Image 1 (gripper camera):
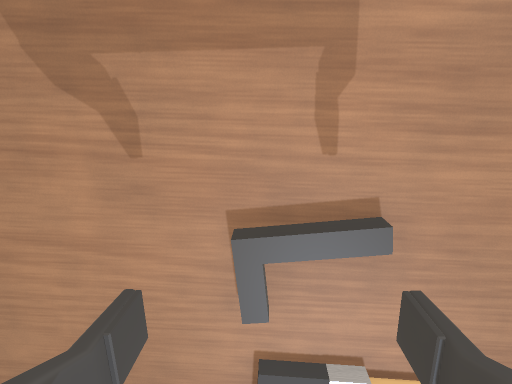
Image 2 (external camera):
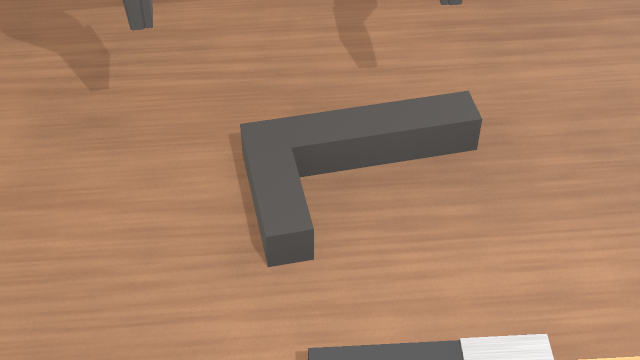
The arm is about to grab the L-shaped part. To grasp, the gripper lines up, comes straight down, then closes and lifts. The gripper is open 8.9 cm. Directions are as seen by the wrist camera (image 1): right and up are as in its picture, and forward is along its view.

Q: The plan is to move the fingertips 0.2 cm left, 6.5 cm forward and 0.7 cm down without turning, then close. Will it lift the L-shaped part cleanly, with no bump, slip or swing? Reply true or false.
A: true
